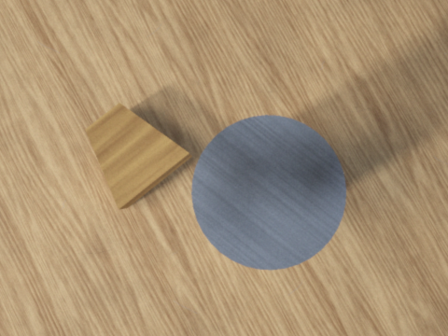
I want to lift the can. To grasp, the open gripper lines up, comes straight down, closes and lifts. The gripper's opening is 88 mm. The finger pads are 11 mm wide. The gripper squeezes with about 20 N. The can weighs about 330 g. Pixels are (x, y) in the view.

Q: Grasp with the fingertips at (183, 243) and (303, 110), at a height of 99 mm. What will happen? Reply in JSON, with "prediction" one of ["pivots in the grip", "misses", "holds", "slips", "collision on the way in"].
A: {"prediction": "holds"}
